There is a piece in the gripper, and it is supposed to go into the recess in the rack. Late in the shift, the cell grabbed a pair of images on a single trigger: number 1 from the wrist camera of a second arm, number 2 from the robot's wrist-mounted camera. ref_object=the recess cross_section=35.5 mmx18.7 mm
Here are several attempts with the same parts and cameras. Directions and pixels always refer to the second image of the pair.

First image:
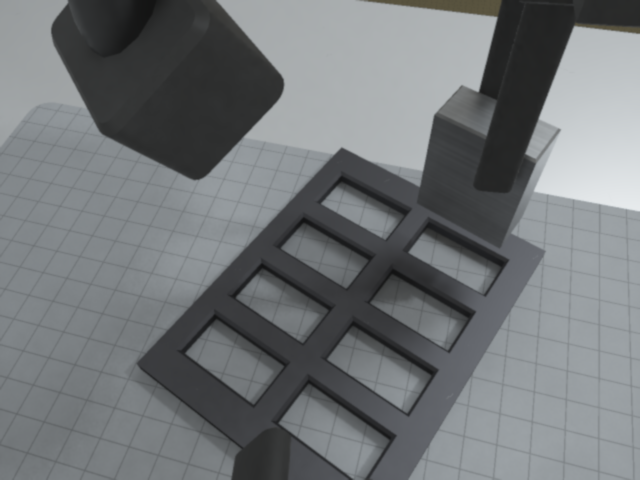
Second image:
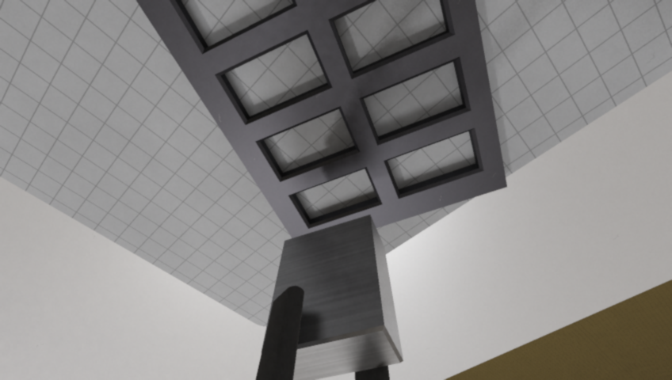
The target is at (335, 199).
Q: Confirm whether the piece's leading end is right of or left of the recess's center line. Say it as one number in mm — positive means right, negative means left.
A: 0.2
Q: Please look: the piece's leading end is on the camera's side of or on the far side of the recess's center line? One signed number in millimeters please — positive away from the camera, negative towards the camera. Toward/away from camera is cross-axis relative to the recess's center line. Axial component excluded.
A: 0.0
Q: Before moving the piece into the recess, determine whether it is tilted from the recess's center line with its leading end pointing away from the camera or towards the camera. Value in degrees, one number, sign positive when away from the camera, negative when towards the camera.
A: -1
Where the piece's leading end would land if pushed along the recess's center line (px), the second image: (336, 199)
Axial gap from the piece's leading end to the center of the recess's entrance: 29.0 mm

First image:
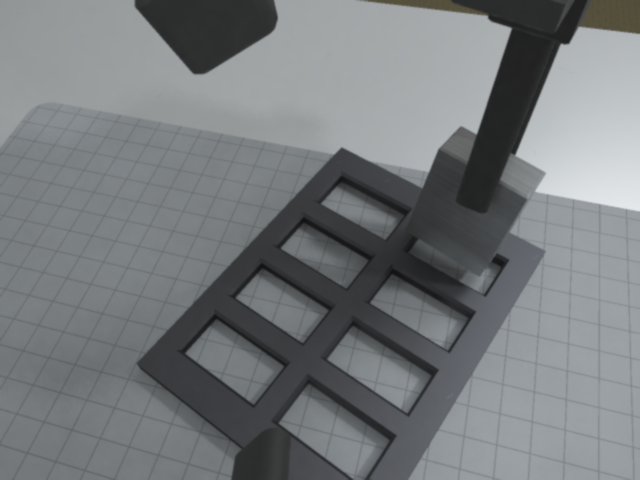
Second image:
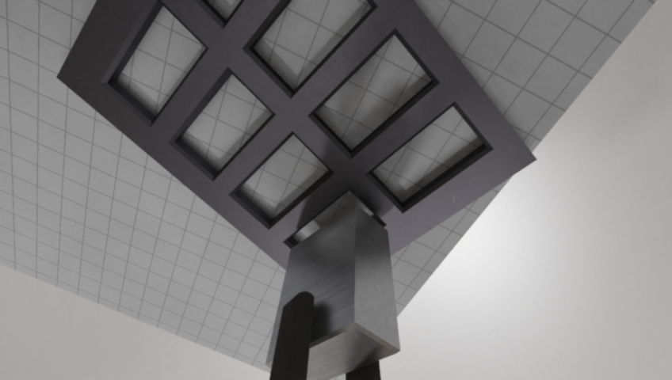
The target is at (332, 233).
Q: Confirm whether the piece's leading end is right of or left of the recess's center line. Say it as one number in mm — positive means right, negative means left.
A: 2.2
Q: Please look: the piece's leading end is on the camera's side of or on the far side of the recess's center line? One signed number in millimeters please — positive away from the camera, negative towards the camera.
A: -2.6
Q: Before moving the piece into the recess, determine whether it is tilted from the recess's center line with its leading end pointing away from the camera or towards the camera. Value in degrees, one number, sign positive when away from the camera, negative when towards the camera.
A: -10
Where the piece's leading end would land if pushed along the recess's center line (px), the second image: (339, 229)
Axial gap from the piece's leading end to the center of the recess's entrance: 6.2 mm

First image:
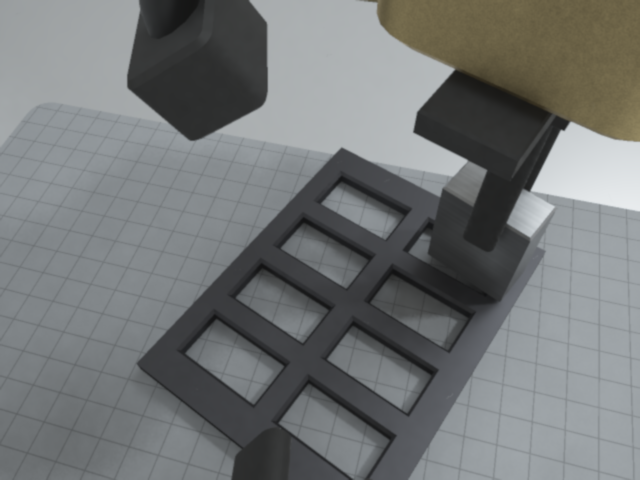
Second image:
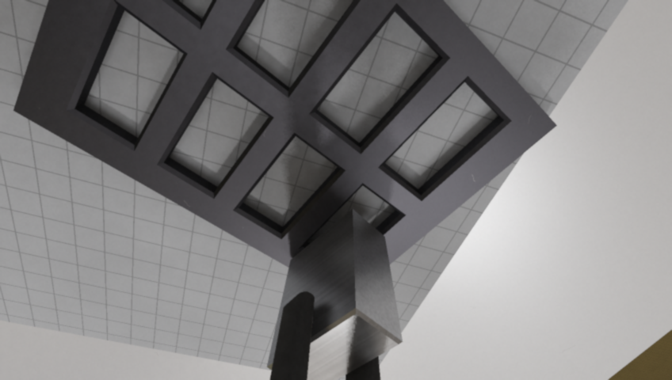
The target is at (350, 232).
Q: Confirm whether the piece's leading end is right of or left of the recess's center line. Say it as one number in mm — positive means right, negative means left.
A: -5.5
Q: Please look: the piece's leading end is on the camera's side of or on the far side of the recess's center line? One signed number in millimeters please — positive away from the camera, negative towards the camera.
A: 6.3
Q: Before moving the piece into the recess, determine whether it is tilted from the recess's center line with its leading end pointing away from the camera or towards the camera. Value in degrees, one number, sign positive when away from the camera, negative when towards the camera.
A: 1
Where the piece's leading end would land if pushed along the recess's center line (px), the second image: (336, 246)
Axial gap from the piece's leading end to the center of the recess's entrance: 0.6 mm

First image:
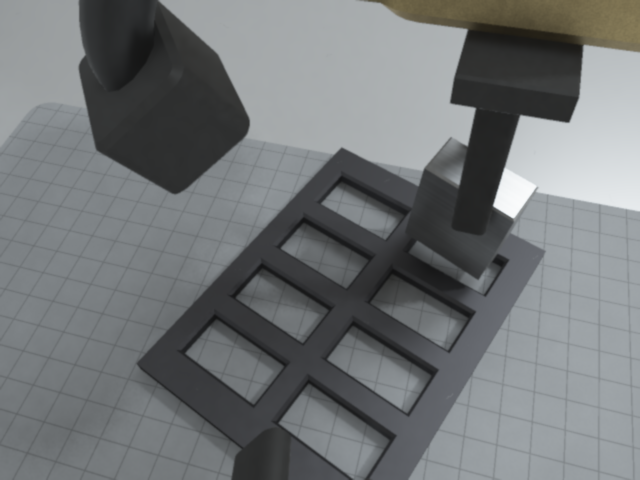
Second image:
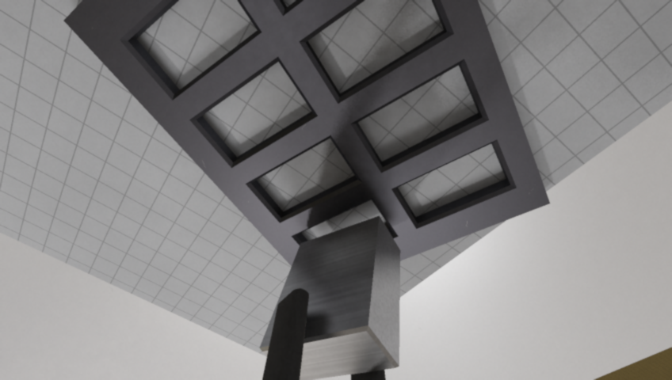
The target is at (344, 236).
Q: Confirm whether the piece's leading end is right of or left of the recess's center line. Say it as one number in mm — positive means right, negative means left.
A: 2.3
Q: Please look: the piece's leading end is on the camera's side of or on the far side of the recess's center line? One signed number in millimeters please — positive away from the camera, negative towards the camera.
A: -1.8
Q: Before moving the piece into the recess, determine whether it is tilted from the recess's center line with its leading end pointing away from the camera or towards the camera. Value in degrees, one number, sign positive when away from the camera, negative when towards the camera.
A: -1
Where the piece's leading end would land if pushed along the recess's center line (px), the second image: (350, 233)
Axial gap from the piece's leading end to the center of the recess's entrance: 7.2 mm

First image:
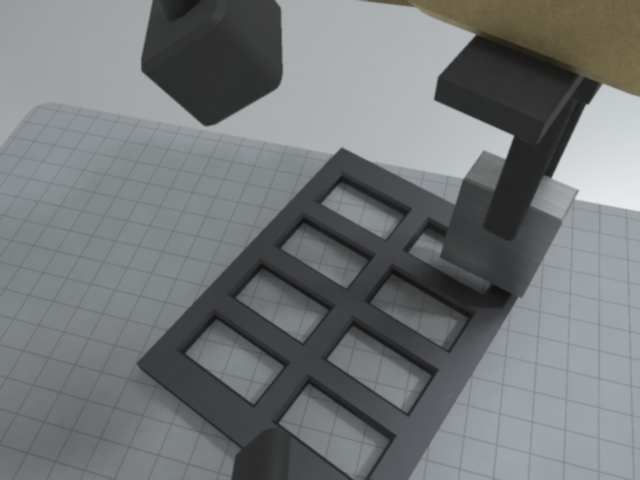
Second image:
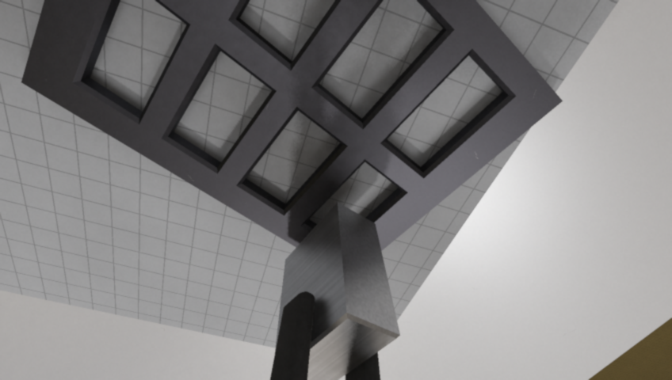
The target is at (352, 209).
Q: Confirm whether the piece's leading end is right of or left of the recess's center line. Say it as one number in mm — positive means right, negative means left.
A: -8.8
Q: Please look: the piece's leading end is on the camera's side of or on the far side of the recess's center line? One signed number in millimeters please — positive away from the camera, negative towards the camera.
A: 10.1
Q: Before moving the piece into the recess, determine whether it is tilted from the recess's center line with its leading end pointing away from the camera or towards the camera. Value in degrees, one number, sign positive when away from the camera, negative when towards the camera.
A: -3
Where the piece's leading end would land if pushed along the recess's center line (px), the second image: (329, 230)
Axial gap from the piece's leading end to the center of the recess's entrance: 6.2 mm
